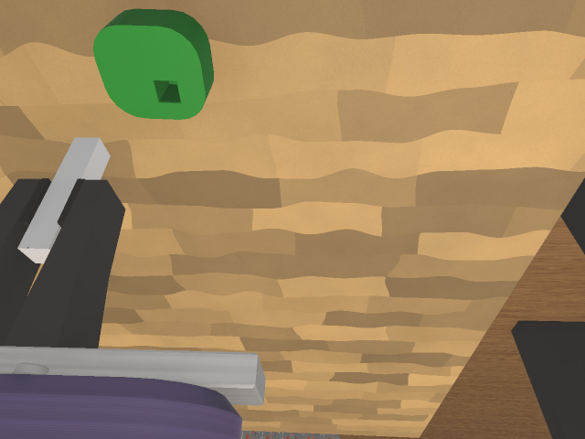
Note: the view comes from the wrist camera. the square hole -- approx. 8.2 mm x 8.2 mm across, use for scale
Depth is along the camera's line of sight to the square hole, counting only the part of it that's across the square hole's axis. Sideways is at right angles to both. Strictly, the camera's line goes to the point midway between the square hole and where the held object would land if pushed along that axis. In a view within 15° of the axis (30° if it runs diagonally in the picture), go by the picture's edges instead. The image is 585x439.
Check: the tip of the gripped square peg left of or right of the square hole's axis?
left
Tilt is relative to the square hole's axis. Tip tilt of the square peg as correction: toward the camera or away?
As correction, the tip should be tilted 7° away from the camera.
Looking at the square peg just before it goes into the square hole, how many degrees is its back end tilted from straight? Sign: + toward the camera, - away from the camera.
-7°
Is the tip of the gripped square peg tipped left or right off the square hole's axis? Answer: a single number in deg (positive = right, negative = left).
-7
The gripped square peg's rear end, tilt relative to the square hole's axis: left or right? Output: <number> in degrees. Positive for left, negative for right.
-7
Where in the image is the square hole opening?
(167, 92)
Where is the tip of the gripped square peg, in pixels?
(93, 147)
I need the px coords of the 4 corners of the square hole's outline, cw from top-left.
(153, 80), (176, 81), (180, 103), (158, 102)
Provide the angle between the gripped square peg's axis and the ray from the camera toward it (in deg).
52°
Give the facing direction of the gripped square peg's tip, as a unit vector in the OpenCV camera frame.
[0.03, -0.82, 0.57]
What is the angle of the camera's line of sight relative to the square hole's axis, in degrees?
33°
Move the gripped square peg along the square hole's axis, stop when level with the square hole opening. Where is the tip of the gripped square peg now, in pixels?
(136, 87)
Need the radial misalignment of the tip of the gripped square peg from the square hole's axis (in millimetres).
10.9 mm
